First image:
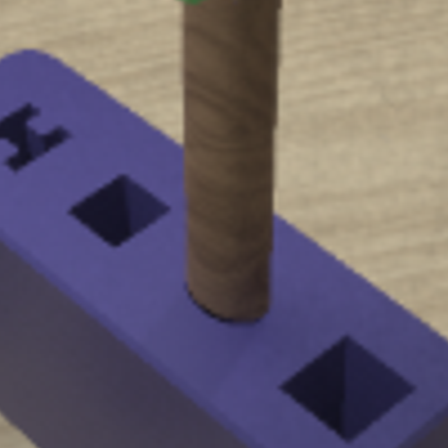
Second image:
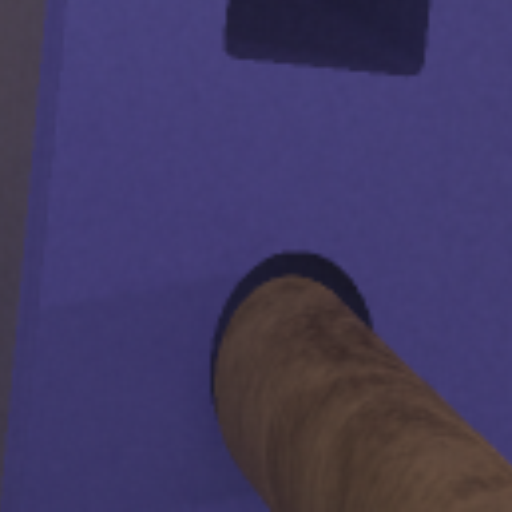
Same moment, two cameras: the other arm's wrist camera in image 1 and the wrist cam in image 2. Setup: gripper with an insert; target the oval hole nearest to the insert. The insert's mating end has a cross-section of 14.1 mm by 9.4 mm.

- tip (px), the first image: (228, 291)
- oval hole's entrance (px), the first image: (227, 293)
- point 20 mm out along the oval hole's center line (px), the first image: (222, 197)
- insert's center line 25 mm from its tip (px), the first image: (229, 163)
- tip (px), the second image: (292, 388)
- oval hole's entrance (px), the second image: (292, 366)
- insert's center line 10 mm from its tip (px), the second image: (363, 469)
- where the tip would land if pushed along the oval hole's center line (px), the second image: (284, 377)
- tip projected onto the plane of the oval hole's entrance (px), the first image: (228, 298)
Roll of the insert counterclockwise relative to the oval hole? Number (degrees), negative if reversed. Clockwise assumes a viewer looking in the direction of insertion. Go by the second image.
6
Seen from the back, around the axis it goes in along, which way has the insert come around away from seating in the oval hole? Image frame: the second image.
Counterclockwise
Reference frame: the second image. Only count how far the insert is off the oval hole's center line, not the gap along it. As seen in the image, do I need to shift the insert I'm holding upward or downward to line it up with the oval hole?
upward
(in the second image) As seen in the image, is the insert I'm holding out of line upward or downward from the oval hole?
downward
